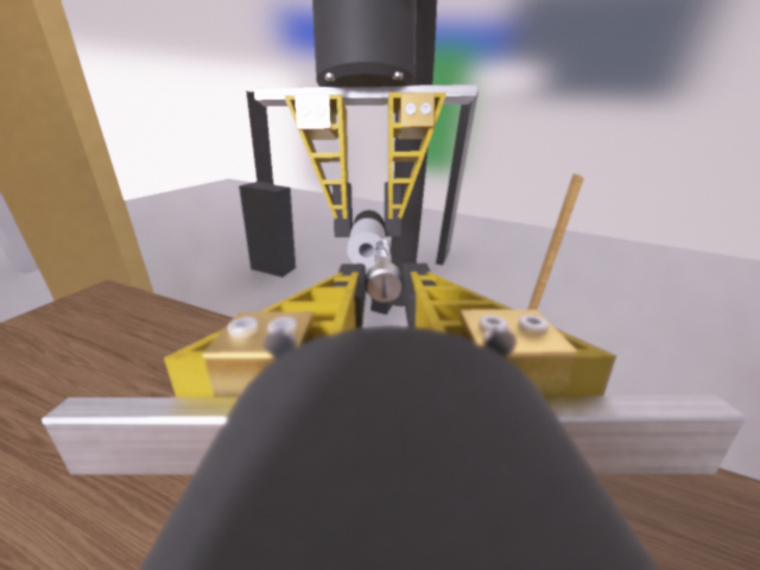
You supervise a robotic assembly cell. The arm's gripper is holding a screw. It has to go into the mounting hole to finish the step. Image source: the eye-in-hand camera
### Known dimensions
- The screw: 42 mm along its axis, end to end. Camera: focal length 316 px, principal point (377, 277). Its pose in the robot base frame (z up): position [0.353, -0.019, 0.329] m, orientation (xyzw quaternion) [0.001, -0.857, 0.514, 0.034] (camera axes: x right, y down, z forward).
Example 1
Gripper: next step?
Tilt the screw's back end 2.4 degrees toward the camera, pivoting on its leading end. Shift the screw 8.3 mm left and 4.1 mm away from the camera. Then push it straight in.
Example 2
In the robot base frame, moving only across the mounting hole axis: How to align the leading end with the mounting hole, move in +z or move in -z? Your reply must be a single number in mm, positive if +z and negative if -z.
-4.2
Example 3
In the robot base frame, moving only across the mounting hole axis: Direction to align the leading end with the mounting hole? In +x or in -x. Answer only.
+x
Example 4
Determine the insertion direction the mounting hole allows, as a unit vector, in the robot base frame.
[-0.04, -1.00, -0.03]
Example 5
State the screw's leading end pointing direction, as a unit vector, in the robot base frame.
[-0.03, -1.00, 0.02]
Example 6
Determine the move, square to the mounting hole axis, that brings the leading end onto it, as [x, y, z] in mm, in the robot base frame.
[8.3, -0.2, -4.2]
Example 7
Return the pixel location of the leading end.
(382, 245)
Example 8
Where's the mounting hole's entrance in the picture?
(366, 250)
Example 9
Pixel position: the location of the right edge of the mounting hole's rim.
(374, 250)
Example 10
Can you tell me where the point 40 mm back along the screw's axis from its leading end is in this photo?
(384, 284)
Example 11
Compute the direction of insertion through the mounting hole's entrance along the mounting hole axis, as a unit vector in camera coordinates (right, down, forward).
[0.01, -0.45, 0.89]
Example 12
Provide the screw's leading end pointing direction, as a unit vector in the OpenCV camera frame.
[-0.01, -0.48, 0.88]
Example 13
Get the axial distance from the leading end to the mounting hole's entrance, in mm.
3.0 mm
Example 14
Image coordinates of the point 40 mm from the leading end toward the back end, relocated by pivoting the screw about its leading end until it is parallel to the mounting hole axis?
(383, 281)
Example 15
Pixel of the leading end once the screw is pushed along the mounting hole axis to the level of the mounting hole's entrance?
(382, 243)
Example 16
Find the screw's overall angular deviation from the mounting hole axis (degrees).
2.5 degrees
